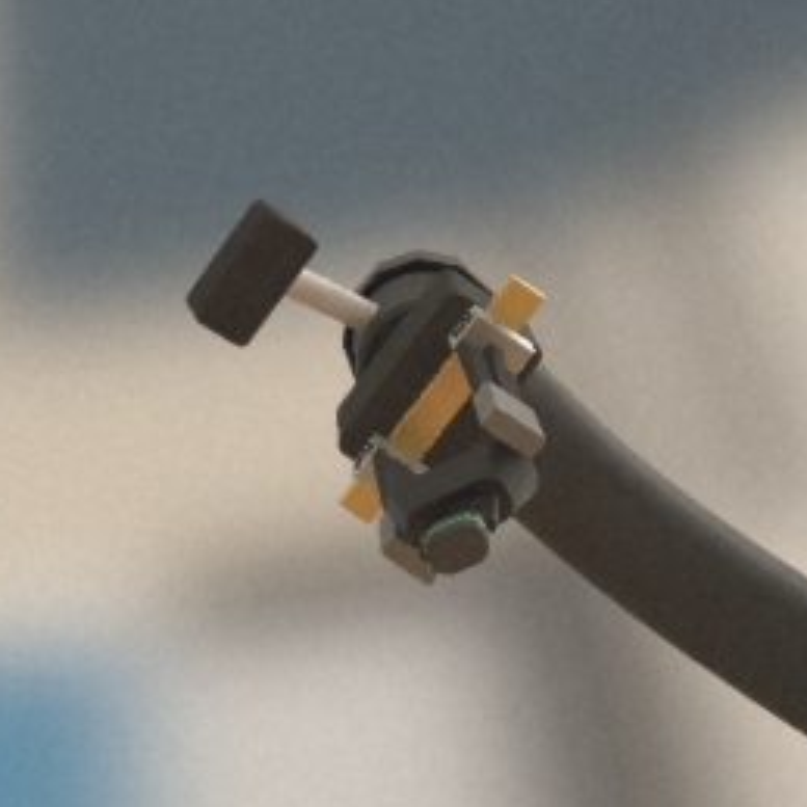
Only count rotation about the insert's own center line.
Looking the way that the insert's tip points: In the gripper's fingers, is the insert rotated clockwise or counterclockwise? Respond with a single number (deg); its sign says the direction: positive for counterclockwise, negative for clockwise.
27
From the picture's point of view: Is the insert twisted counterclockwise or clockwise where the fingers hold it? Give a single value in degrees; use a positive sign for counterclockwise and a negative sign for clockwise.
-27
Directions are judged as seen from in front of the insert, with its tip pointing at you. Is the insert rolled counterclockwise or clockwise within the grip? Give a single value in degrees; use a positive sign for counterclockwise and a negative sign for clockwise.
-27
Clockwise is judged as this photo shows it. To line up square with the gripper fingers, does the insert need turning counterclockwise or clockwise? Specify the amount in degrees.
counterclockwise, 27°
